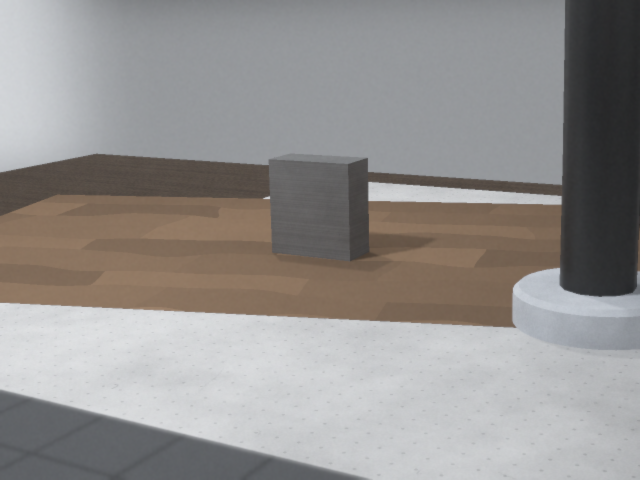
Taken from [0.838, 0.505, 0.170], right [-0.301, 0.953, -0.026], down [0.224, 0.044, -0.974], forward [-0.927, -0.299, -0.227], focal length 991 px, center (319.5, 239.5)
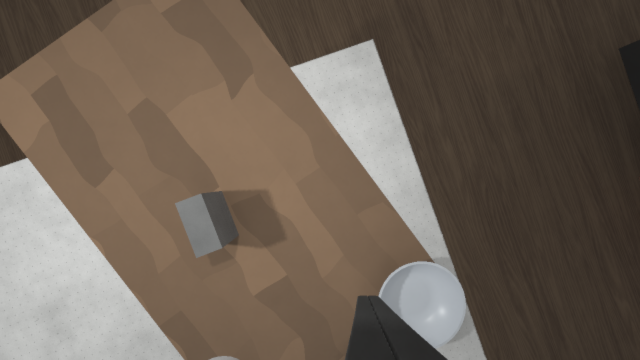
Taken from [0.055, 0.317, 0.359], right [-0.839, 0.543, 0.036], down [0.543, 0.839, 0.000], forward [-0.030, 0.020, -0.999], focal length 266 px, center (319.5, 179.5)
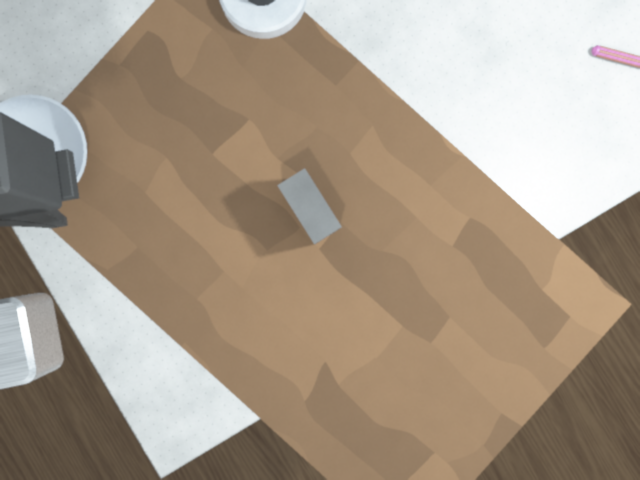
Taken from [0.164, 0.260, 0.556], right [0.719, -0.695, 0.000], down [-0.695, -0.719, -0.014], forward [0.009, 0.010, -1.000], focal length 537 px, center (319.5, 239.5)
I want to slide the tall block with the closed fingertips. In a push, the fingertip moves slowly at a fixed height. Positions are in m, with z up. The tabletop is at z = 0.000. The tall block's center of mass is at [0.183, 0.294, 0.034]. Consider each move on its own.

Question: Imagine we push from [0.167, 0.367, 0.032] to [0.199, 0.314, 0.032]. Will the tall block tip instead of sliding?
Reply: No.

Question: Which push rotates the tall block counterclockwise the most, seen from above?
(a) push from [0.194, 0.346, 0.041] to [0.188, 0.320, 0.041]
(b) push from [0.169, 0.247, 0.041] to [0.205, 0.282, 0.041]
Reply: (b)
